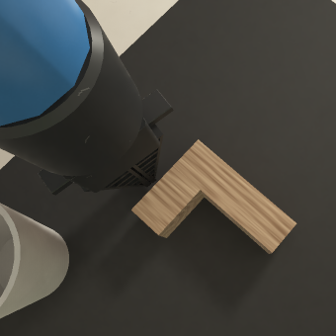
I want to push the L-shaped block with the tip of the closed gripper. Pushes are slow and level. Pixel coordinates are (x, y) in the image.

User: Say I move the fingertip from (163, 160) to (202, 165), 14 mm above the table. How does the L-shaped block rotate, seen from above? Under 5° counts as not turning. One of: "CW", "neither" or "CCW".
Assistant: CW
